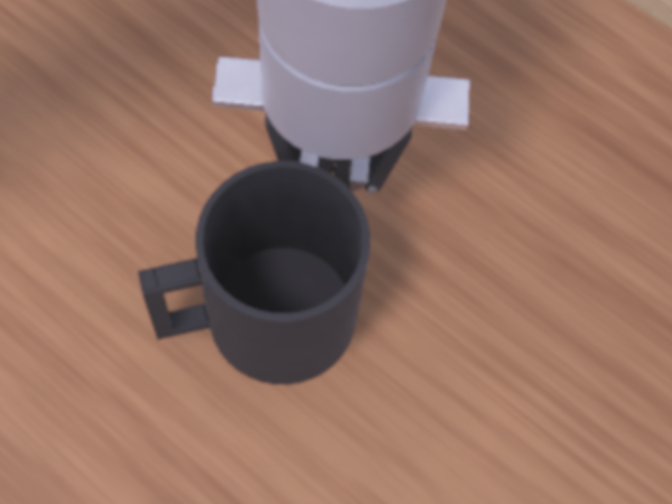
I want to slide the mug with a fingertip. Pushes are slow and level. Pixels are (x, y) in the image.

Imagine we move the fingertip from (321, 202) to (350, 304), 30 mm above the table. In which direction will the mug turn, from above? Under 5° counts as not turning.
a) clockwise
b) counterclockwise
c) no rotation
a

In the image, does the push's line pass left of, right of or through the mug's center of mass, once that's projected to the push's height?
Right of it

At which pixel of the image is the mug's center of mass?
(270, 286)

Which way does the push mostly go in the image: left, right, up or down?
down
